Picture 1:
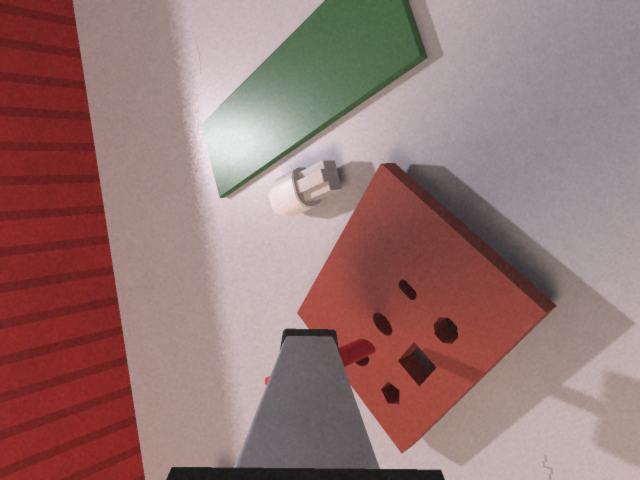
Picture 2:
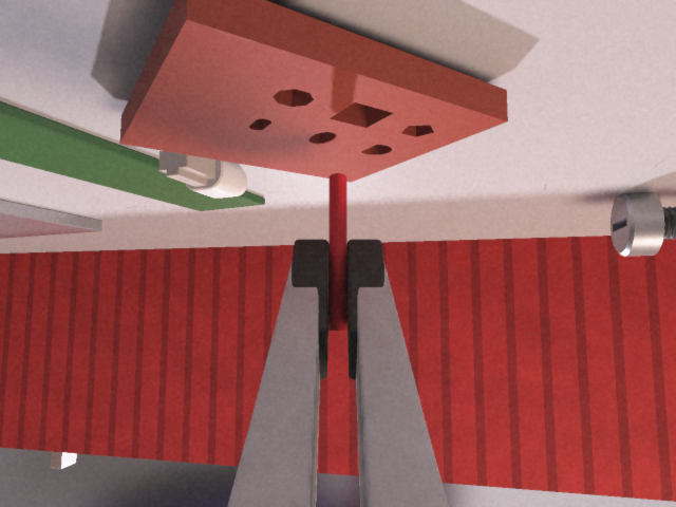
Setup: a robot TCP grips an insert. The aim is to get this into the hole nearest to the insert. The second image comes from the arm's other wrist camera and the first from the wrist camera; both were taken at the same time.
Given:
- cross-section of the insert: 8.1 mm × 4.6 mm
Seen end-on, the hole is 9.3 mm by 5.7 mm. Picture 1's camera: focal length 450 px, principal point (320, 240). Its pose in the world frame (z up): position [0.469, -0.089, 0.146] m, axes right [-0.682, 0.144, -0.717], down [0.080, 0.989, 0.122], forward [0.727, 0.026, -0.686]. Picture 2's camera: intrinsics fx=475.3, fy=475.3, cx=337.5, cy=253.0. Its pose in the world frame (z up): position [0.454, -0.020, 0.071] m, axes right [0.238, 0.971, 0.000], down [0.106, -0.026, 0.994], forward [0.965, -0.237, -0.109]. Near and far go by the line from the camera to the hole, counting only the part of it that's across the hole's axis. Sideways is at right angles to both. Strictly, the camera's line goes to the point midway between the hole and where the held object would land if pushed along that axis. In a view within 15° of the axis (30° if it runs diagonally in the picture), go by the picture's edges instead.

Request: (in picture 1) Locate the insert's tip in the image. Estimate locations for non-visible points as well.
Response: (365, 346)
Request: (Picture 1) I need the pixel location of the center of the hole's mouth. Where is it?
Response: (382, 324)
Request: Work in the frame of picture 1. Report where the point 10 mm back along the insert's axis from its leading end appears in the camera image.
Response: (345, 355)
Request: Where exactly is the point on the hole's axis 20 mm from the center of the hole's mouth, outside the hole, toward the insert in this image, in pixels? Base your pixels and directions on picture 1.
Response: (342, 340)
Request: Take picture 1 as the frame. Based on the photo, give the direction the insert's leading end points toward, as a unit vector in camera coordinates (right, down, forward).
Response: [0.72, -0.12, 0.69]
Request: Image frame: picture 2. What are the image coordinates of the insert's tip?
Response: (337, 177)
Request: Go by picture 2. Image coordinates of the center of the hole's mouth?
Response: (322, 138)
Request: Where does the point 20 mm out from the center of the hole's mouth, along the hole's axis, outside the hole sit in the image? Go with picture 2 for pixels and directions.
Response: (322, 213)
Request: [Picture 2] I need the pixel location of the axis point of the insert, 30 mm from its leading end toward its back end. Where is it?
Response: (337, 296)
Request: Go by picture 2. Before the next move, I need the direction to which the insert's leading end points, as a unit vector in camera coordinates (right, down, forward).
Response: [0.00, -0.99, 0.11]
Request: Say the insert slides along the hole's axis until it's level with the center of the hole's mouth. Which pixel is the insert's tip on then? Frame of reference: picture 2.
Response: (337, 135)
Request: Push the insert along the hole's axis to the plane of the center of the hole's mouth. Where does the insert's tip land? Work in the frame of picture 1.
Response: (386, 337)
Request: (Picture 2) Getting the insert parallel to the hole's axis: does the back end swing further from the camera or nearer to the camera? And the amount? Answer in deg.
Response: 0 degrees
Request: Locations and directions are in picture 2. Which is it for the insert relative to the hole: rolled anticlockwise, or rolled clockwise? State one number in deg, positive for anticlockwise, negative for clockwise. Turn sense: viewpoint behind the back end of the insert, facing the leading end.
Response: 33
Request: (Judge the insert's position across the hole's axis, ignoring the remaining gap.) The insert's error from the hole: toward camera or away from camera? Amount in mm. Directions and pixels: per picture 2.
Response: Toward camera, 2 mm.
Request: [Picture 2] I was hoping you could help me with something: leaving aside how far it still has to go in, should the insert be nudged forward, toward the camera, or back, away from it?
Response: back
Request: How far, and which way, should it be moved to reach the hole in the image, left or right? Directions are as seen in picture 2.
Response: 4 mm left
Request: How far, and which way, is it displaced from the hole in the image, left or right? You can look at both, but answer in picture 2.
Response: 4 mm right
